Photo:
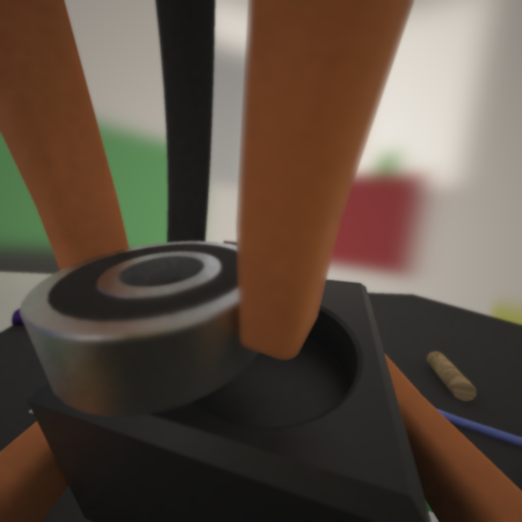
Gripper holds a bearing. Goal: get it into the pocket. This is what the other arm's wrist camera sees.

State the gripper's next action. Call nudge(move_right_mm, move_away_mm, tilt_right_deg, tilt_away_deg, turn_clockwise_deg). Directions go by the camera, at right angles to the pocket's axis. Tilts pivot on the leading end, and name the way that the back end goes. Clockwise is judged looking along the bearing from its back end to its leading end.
nudge(18.4, 0.1, 0, 0, 0)
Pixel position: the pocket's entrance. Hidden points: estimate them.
(265, 336)
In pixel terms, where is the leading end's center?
(172, 324)
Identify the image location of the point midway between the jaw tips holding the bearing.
(171, 292)
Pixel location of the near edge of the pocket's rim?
(293, 420)
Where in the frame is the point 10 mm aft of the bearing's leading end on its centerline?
(165, 277)
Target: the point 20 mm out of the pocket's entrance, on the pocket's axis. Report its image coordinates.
(264, 249)
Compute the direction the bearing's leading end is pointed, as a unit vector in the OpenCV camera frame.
[0.01, 0.94, 0.35]
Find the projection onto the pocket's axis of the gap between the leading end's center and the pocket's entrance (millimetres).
6.2
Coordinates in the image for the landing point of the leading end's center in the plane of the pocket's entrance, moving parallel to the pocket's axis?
(177, 350)
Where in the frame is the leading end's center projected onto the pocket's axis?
(264, 312)
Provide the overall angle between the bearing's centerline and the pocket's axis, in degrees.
0
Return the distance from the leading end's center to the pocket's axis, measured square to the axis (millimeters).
18.4
